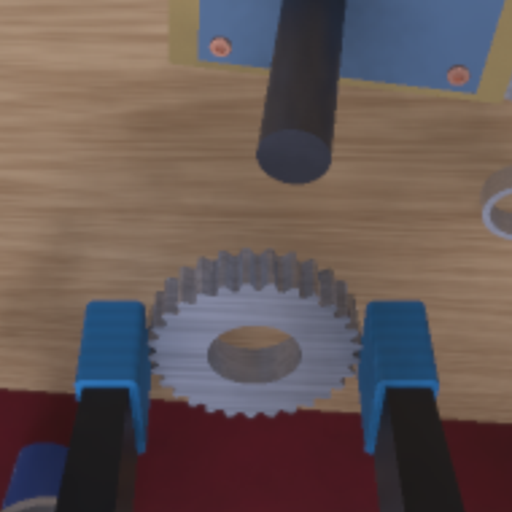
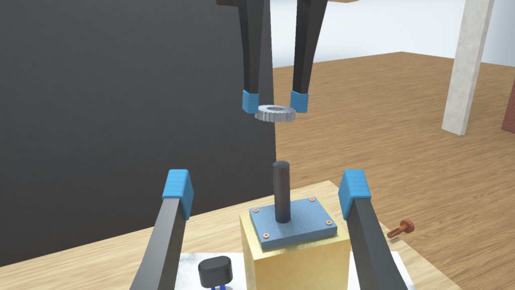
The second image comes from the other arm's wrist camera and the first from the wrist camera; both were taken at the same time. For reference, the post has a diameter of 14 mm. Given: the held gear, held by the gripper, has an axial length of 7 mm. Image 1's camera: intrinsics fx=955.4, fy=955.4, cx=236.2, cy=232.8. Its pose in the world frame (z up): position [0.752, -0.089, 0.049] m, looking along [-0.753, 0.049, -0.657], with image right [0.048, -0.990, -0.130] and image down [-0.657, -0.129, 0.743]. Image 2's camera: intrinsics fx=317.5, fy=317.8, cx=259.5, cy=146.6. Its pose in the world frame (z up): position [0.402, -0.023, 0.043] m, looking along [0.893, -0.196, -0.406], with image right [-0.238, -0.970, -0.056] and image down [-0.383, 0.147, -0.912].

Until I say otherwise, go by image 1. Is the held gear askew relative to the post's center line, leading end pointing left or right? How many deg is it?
Left, 7 degrees
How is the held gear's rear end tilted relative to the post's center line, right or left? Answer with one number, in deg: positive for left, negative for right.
-7
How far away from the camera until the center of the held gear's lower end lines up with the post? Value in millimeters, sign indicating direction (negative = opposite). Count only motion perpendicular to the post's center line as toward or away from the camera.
3
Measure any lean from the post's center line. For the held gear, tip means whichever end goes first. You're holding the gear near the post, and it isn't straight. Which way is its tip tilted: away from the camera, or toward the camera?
away
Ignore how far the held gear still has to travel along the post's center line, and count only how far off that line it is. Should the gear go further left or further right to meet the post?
right
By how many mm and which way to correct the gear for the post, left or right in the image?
3 mm right
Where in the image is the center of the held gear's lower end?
[253, 319]
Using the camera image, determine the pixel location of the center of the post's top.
[293, 157]
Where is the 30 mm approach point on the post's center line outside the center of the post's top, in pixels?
[277, 283]
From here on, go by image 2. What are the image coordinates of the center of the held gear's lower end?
[274, 117]
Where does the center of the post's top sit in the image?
[281, 164]
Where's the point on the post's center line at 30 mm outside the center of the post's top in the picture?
[280, 130]
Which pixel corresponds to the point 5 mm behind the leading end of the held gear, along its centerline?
[275, 111]
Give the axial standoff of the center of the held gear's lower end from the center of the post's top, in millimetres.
40 mm
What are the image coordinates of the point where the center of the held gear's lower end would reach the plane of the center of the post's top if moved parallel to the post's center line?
[276, 163]
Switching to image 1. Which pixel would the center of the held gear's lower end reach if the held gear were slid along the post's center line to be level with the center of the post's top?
[279, 142]
